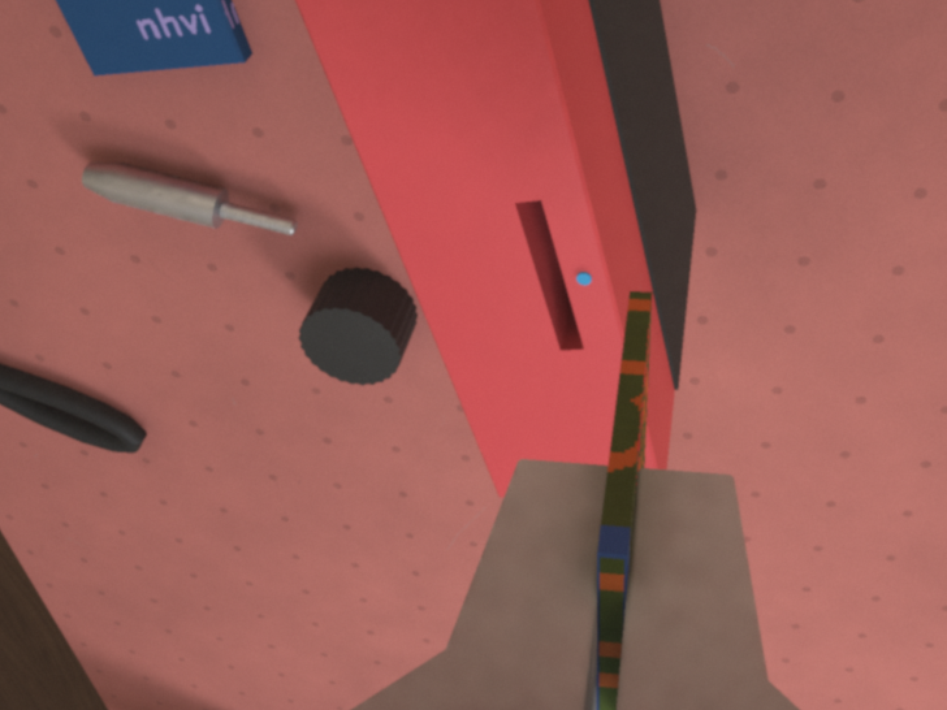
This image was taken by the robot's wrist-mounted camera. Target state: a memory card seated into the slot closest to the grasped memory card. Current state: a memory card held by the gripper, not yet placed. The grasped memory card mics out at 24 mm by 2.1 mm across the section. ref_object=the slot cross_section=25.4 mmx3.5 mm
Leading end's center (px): (637, 387)
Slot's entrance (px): (551, 280)
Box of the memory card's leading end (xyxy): [625, 289, 652, 473]
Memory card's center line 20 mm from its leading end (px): (622, 539)
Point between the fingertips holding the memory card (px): (622, 537)
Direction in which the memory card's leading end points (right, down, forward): [0.12, -0.58, 0.81]
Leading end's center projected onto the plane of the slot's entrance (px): (662, 216)
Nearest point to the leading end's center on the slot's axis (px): (506, 449)

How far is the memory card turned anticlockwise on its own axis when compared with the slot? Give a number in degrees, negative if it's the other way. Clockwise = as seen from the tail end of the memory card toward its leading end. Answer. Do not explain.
-11

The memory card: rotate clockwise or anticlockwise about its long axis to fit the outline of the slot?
Anticlockwise

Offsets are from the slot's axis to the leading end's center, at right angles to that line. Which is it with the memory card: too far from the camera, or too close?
Too close to the camera, 14 mm.

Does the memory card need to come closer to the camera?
No.

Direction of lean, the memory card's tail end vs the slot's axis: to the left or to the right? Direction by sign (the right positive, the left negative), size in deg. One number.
1

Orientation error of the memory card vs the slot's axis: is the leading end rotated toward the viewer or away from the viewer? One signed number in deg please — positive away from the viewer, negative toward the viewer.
5

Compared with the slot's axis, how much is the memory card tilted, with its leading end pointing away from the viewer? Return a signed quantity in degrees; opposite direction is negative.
5

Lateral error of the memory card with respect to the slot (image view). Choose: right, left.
Right

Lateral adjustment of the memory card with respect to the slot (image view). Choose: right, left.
Left
